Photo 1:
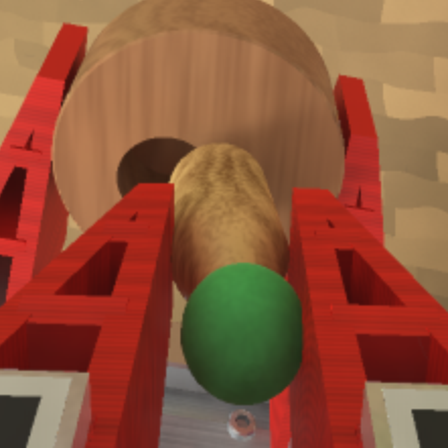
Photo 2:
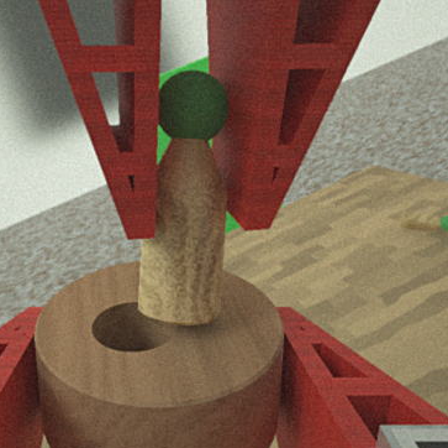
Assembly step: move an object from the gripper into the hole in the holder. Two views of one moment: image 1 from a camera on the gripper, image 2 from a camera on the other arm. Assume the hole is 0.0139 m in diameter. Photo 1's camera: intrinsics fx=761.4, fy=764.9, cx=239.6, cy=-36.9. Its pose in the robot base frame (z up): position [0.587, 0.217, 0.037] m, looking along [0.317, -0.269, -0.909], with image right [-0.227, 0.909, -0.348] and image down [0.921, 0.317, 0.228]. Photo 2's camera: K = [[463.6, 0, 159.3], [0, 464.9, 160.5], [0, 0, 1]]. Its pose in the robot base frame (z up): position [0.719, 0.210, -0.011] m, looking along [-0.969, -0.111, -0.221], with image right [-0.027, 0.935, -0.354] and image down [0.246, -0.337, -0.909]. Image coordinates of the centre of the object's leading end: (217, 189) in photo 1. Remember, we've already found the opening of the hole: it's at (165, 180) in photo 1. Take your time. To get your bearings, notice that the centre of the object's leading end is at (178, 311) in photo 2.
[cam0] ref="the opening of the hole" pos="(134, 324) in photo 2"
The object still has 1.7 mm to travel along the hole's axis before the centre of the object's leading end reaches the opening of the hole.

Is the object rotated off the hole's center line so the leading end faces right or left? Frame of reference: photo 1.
Left
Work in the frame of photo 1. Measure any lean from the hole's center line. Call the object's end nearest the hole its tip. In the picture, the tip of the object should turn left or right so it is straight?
right
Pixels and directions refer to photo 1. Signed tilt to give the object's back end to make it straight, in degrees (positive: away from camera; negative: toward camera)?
+13°
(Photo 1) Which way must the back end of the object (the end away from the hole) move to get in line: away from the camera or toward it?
Away from the camera
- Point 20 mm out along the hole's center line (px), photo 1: (147, 281)
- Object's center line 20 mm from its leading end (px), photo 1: (230, 260)
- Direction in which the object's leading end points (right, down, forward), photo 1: [-0.11, -0.11, 0.99]
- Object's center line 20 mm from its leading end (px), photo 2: (186, 190)
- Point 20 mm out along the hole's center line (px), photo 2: (131, 209)
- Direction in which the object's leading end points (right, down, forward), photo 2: [-0.06, 1.00, 0.01]
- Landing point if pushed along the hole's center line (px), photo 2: (178, 320)
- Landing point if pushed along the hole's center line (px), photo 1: (217, 182)
